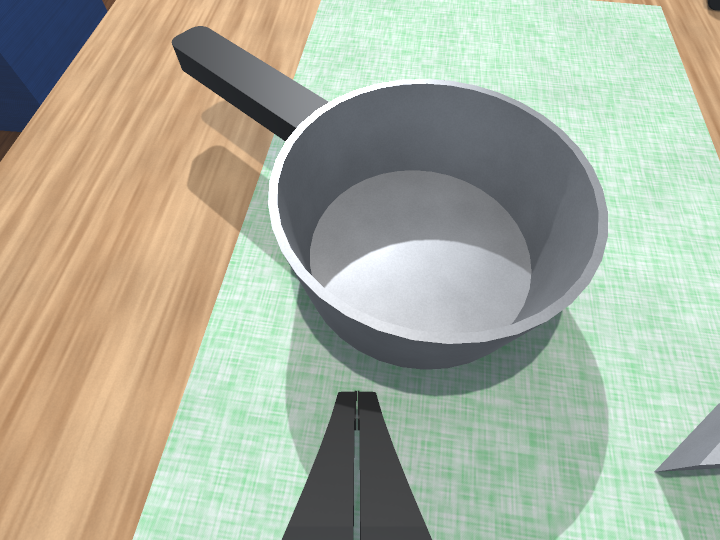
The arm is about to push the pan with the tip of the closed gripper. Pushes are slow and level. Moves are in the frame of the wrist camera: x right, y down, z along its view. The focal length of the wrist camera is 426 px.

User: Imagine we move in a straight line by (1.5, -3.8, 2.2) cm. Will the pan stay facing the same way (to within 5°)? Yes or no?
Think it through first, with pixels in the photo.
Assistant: The push goes from (357, 396) to (392, 291).
In the photo, it goes mostly up.
The center of mass is at (412, 225).
The push's line passes through the center of mass.
Pushing up, through the center of mass, slides it with almost no turn.
Answer: Yes

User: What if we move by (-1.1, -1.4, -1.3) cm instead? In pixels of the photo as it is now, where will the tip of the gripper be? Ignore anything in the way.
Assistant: (325, 365)

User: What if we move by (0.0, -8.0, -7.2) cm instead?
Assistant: (354, 101)
